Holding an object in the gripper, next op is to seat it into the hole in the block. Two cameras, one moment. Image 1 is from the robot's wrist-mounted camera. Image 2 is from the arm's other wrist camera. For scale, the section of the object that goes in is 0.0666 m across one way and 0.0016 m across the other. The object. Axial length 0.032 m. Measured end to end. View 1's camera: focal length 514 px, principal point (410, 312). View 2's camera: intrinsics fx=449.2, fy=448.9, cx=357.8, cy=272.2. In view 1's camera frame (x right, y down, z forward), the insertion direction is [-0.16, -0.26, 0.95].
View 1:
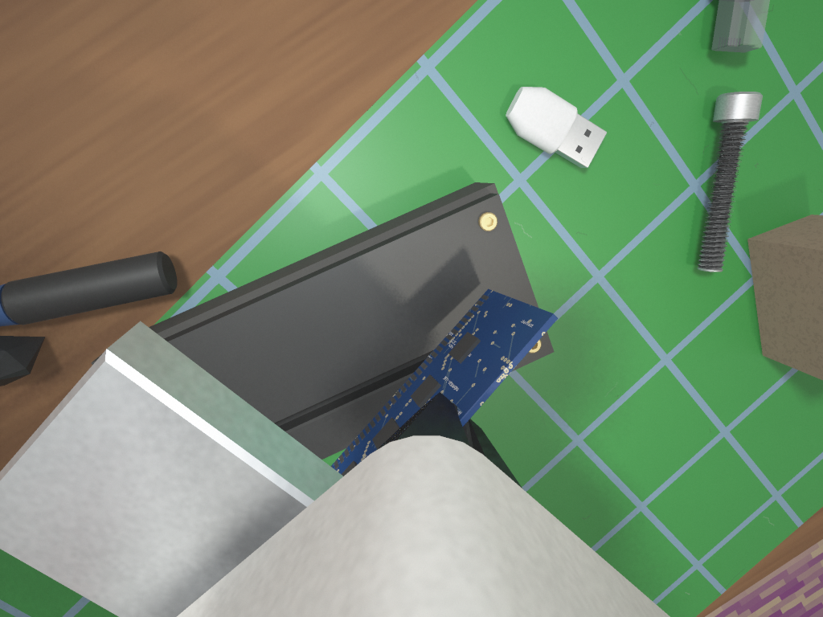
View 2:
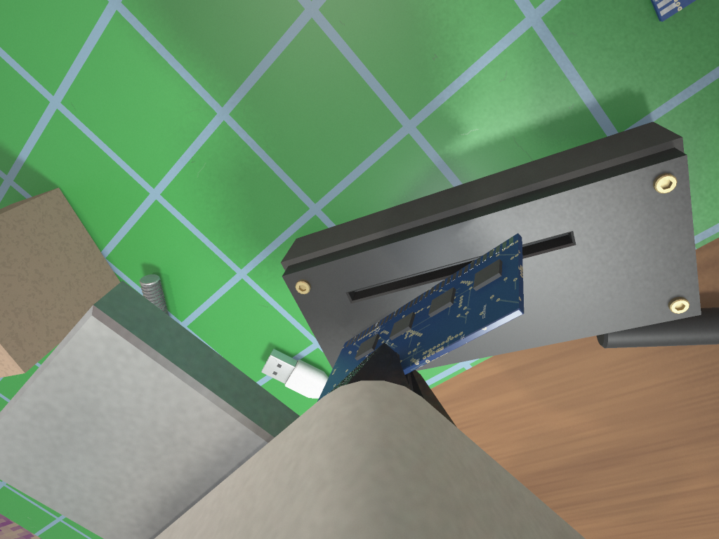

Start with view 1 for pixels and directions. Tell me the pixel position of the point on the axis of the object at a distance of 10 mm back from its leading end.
(417, 397)
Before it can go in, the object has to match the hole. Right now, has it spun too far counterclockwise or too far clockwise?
counterclockwise
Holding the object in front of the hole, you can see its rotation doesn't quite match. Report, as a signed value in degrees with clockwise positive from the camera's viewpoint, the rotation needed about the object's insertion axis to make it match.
+23 degrees
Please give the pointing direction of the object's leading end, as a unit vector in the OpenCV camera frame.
[-0.28, -0.20, 0.94]
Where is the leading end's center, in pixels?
(406, 384)
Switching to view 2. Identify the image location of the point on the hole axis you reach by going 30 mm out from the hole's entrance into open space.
(453, 330)
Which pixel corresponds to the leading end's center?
(421, 297)
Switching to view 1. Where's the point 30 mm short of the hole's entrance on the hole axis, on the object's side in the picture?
(383, 438)
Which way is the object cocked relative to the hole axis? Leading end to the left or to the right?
Left
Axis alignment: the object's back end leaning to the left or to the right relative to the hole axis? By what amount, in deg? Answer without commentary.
7 degrees right
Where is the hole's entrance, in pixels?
(371, 386)
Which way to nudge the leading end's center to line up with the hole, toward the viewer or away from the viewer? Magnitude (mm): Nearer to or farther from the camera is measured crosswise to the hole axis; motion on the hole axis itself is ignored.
1.8 mm away
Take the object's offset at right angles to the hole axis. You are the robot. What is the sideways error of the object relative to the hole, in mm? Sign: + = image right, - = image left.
+9.4 mm
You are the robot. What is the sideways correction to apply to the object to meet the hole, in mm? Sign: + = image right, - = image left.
-9.4 mm
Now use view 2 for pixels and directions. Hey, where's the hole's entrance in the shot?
(452, 270)
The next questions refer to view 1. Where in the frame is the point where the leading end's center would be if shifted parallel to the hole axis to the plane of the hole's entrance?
(401, 370)
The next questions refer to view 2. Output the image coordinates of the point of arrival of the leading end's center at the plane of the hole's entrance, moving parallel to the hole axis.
(422, 280)
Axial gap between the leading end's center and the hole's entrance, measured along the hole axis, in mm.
9.7 mm
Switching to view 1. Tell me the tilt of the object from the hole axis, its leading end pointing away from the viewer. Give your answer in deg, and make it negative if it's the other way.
+1
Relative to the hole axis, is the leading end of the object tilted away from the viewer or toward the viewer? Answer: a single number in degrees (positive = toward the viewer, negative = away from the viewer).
-1
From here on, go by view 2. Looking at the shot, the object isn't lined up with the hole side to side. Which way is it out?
Left
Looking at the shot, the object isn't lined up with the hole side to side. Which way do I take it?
Right
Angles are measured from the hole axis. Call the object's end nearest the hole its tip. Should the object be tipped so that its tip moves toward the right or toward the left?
Its tip should move toward the left.
